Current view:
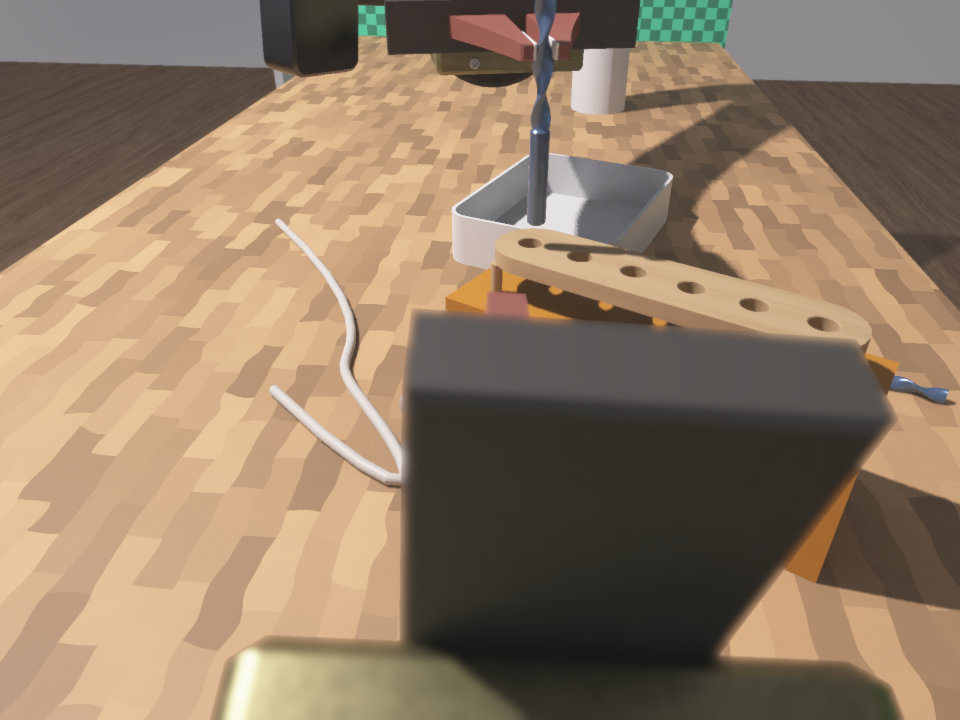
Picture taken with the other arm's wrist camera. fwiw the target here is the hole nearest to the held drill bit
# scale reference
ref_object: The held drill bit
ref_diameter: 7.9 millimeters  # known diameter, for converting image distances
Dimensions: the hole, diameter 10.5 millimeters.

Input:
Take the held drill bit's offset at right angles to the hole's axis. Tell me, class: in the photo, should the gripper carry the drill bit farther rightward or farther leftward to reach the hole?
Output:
It should carry it farther leftward.
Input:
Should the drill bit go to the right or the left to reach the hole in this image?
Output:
The left
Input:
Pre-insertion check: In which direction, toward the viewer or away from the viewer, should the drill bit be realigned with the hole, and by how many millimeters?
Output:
Away from the viewer, 2.8 mm
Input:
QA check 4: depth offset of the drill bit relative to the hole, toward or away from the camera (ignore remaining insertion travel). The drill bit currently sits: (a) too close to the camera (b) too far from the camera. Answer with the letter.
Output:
a
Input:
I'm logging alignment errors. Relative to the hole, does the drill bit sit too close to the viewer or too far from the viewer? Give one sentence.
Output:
It sits too close to the viewer.
